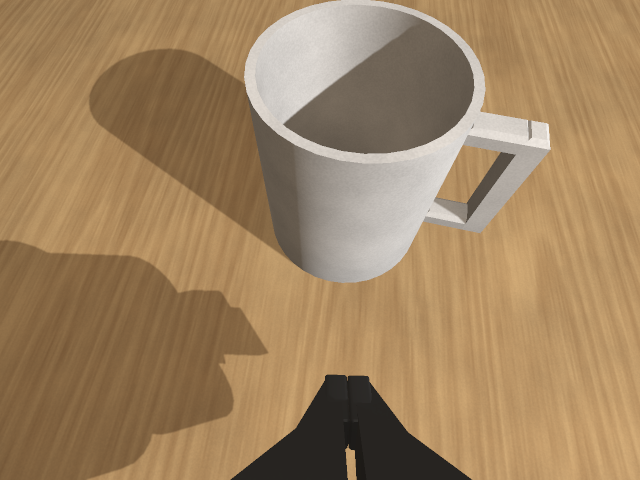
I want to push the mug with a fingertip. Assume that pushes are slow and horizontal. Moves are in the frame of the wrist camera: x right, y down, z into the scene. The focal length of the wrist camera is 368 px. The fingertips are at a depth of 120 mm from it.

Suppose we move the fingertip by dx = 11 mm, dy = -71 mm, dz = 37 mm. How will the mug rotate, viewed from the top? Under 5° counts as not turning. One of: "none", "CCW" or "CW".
none

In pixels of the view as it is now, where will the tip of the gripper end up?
[364, 186]

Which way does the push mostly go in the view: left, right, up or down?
up

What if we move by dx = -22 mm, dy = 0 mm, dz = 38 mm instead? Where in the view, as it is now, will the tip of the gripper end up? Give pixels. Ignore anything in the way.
[289, 352]

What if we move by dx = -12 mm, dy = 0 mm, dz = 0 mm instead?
[307, 388]

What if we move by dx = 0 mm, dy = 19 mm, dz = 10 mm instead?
[344, 429]
